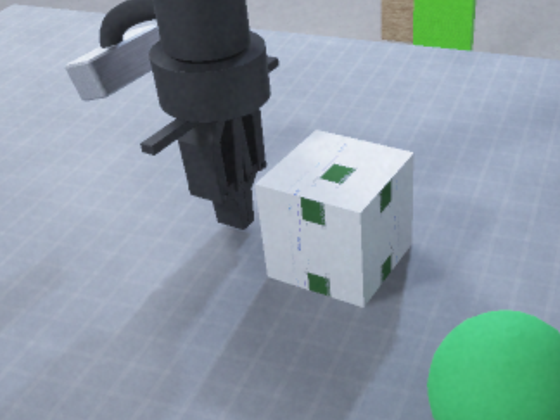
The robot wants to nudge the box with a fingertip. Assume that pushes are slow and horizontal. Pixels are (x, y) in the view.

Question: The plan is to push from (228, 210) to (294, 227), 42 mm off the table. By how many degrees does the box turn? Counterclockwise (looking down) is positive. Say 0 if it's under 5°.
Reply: 27
